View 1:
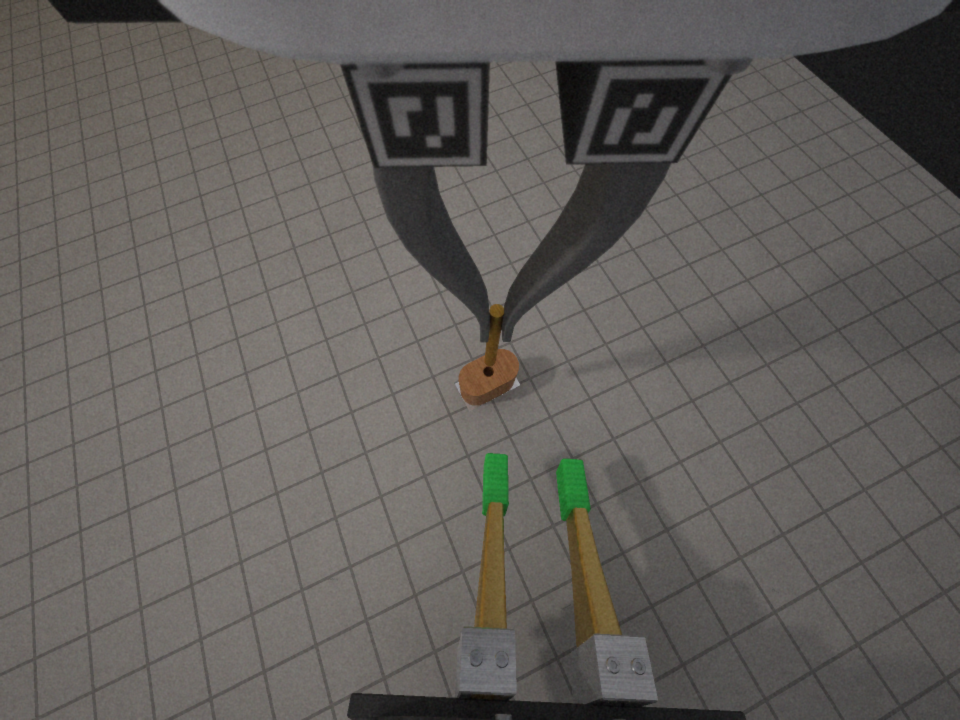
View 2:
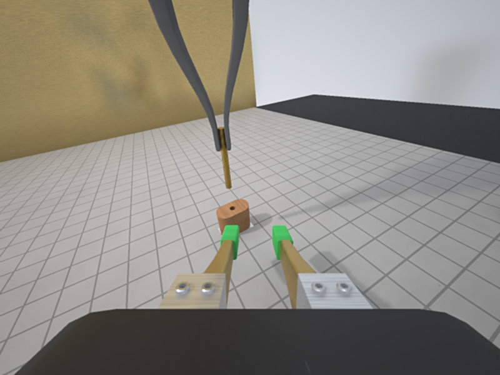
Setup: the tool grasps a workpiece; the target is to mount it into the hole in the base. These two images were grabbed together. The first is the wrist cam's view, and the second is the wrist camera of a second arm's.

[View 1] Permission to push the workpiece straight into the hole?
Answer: No. Tilt the workpiece's tail end 3 degrees down in the image, pivoting on its tip. Move the workpiece 2.6 mm up in the image. Then guide it straight in.
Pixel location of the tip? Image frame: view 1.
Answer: (490, 361)
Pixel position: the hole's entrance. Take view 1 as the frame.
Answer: (488, 371)
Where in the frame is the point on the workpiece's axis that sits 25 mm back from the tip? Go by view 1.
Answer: (492, 341)
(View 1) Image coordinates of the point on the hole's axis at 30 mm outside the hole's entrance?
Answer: (490, 355)
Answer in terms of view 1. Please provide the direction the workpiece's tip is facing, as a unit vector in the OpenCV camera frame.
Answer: [-0.02, 0.34, 0.94]
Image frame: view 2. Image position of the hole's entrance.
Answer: (232, 207)
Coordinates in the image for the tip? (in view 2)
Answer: (228, 187)
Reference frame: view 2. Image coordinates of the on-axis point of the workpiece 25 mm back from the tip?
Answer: (225, 162)
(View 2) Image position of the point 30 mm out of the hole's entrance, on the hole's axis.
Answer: (229, 184)
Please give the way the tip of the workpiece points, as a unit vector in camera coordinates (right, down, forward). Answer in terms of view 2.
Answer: [0.04, 0.82, 0.57]
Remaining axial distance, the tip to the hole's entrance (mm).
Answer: 29.1 mm
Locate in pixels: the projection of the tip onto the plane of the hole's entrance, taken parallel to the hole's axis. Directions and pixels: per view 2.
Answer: (232, 209)
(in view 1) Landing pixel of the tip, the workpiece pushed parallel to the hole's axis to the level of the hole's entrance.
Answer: (488, 375)
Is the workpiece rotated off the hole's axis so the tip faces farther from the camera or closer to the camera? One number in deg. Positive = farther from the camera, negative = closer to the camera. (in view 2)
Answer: -3
